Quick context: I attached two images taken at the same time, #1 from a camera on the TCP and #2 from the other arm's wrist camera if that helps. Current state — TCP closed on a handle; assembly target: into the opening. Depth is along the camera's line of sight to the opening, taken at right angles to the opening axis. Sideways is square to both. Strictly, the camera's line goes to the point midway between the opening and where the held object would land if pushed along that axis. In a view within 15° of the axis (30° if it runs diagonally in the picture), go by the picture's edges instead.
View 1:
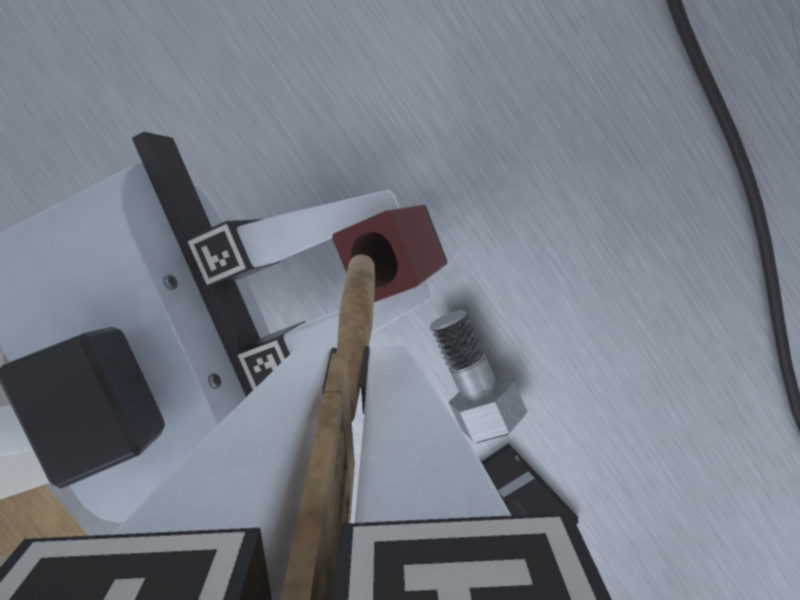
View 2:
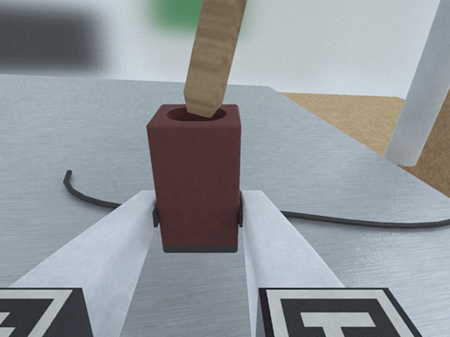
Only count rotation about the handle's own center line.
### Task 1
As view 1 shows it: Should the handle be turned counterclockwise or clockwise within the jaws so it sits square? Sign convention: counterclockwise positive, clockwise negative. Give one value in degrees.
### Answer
0
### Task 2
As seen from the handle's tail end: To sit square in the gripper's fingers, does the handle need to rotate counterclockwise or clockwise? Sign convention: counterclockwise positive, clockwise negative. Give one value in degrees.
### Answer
0
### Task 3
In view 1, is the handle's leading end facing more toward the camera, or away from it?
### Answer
away
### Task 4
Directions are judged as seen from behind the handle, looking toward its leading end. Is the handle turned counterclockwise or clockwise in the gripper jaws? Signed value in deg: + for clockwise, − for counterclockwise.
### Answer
0
